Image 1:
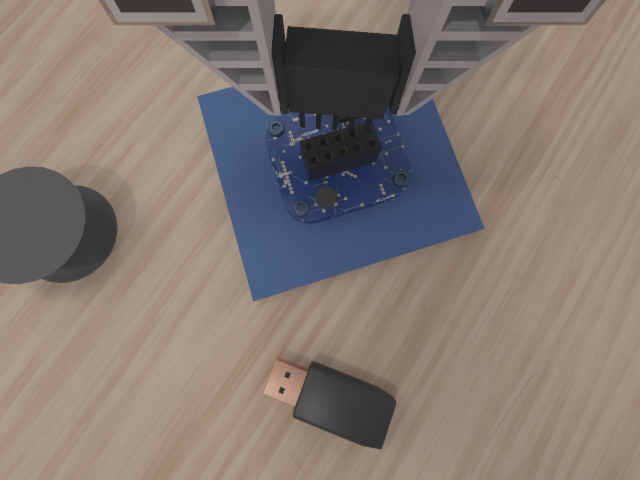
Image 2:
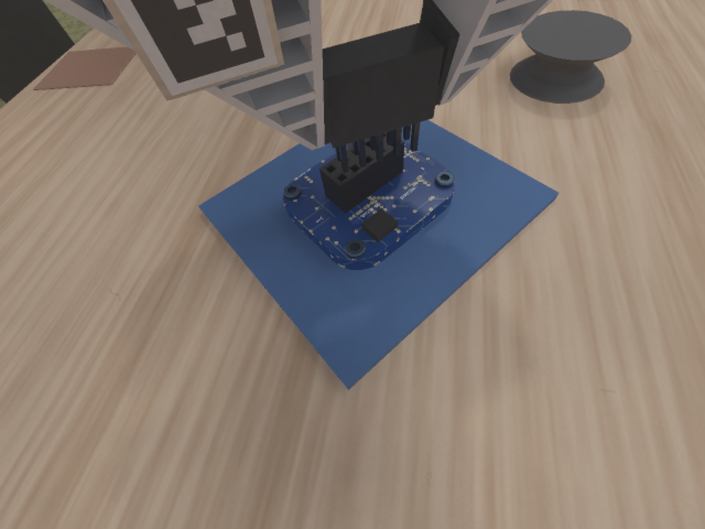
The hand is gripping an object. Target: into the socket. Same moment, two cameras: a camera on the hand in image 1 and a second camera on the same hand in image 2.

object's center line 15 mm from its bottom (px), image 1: (338, 89)
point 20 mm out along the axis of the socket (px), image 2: (356, 91)
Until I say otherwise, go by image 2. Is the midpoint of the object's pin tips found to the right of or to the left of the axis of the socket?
right
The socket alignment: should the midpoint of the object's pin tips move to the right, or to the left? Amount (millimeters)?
4.2 mm left
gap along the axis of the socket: 4.0 mm
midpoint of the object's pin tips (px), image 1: (335, 120)
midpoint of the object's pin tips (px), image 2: (376, 154)
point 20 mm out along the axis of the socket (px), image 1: (346, 109)
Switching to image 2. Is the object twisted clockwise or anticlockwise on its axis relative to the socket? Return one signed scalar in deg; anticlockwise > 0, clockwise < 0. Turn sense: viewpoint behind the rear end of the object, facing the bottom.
-22
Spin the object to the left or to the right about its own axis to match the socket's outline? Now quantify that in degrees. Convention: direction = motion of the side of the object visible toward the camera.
22° right
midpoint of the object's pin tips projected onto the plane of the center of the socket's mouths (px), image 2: (377, 164)
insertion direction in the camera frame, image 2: [0.10, 0.52, 0.85]
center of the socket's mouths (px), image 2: (362, 155)
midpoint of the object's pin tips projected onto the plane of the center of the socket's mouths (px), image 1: (334, 127)
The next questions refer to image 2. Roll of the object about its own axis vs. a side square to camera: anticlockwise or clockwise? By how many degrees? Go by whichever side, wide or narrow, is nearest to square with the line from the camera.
20° anticlockwise
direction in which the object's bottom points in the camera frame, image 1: [-0.01, 0.19, 0.98]
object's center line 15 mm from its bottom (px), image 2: (375, 105)
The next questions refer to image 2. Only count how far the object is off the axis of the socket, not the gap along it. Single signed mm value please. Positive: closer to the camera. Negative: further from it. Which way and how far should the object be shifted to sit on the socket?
-4.7
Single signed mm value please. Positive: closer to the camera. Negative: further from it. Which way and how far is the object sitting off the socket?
4.7
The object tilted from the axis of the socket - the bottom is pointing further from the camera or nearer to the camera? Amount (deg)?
2° further
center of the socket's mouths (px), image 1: (340, 144)
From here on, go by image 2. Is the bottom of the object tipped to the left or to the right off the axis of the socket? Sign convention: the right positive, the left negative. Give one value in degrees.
-1
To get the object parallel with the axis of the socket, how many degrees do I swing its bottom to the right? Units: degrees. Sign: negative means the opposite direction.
+1
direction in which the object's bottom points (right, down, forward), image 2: [0.08, 0.49, 0.87]
